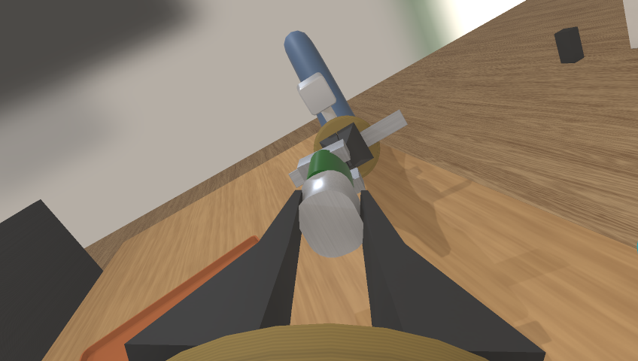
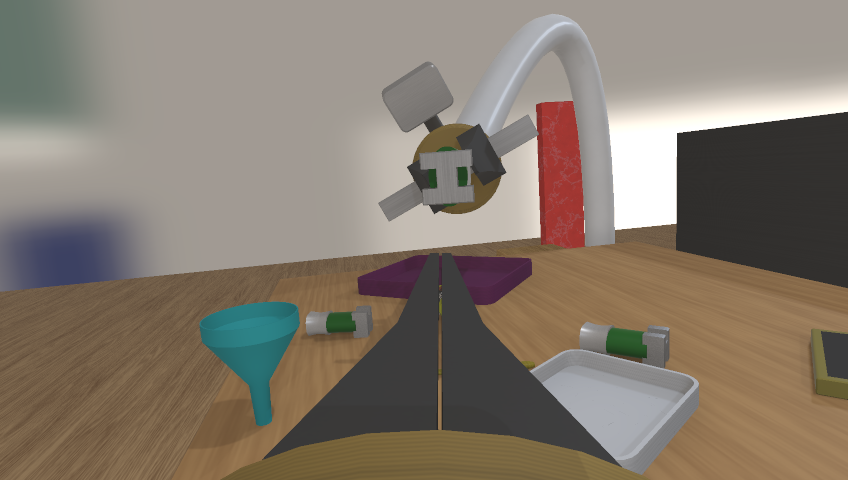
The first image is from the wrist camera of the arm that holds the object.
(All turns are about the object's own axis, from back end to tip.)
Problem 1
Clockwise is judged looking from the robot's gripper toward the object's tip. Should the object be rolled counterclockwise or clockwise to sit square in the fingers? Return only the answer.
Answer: clockwise

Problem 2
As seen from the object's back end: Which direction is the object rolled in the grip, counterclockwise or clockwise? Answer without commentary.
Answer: counterclockwise

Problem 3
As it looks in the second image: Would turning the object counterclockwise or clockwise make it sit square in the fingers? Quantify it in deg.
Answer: counterclockwise, 26°

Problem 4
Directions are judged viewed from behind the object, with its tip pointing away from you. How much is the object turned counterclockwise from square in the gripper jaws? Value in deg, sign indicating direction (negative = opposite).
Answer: 26
